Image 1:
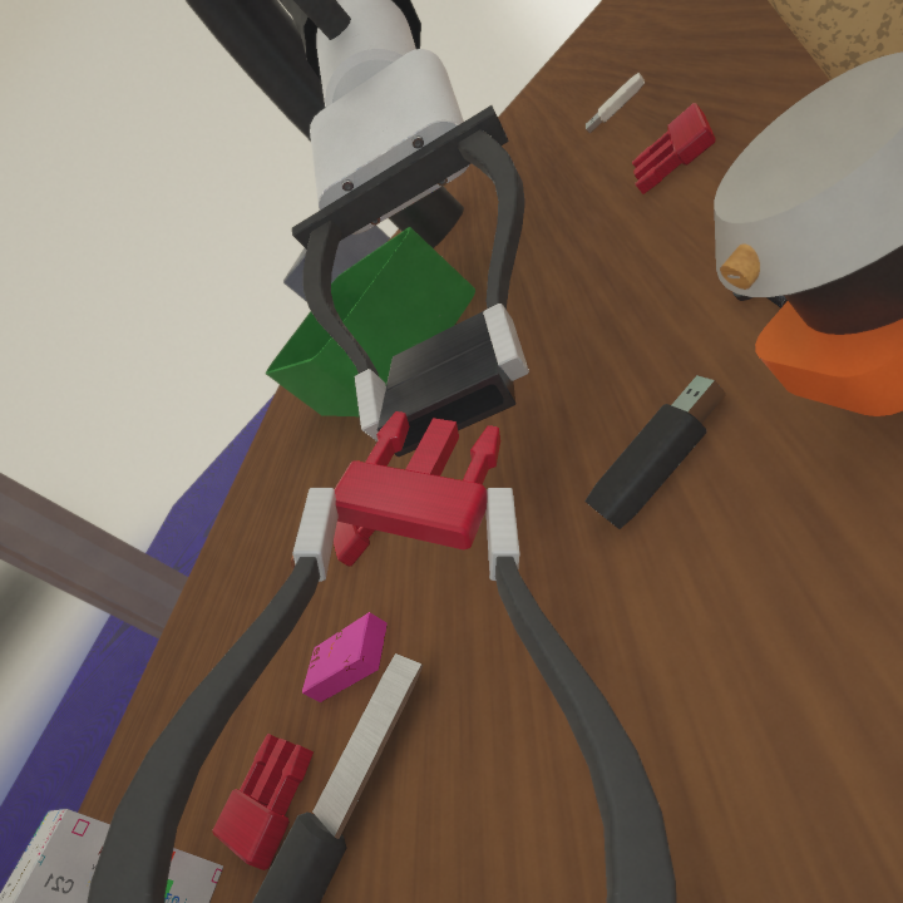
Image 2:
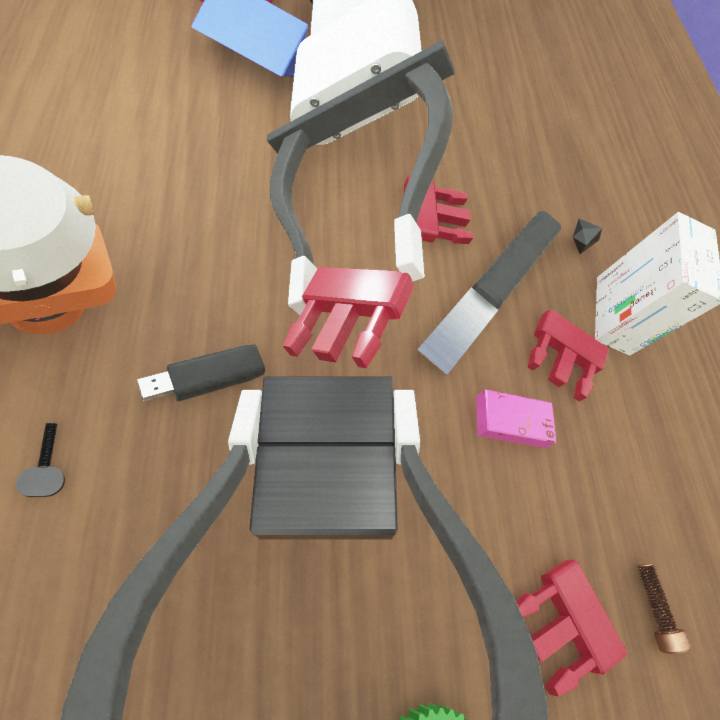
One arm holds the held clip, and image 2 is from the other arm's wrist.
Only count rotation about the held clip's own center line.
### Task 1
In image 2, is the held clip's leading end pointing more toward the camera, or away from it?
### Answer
Toward
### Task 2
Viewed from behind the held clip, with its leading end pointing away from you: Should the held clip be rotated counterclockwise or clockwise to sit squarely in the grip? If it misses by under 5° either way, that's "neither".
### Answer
Clockwise
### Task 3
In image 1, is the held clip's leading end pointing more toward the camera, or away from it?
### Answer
Away
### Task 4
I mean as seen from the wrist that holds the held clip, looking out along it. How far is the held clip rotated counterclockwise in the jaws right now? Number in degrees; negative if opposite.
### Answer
+9
